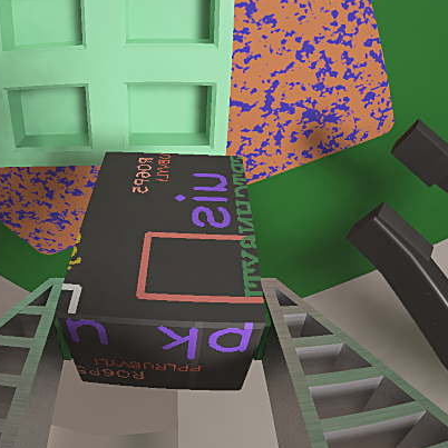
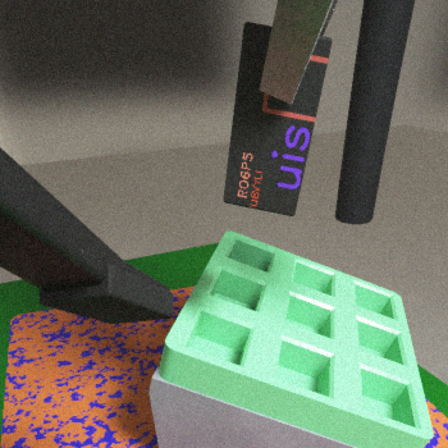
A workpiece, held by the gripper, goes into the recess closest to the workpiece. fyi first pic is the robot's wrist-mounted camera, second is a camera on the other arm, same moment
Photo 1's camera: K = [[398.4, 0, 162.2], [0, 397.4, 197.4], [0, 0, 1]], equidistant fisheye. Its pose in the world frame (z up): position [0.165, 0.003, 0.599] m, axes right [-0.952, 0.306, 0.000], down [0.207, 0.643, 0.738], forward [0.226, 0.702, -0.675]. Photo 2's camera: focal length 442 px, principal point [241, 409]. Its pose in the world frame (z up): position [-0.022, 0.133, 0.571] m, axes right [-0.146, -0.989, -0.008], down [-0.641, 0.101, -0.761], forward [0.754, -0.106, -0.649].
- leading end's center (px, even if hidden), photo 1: [173, 193]
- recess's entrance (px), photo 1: [169, 117]
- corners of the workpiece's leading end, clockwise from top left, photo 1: [109, 152], [238, 156], [229, 229], [116, 224]
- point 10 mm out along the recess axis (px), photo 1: [169, 123]
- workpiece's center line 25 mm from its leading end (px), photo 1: [168, 250]
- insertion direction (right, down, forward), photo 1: [0.00, -0.50, 0.87]
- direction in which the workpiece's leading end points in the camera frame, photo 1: [0.07, -0.63, 0.78]
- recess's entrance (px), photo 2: [220, 334]
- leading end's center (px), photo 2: [263, 200]
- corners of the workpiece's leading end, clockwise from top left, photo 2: [238, 185], [297, 197], [292, 216], [225, 202]
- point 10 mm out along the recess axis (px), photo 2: [225, 319]
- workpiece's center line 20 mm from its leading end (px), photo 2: [272, 150]
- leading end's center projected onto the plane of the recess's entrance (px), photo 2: [220, 334]
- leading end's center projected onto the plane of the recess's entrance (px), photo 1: [169, 117]

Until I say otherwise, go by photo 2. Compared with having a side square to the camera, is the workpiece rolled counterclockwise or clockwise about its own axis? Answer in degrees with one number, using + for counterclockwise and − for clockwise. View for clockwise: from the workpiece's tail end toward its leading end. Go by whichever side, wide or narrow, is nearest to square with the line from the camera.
-4

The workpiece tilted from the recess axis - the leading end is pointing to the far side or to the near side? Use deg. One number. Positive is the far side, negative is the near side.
-4

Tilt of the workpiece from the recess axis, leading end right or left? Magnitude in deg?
9° right

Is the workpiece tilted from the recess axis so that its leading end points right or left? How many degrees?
9° right

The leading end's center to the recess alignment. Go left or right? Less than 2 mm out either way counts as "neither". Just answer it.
neither
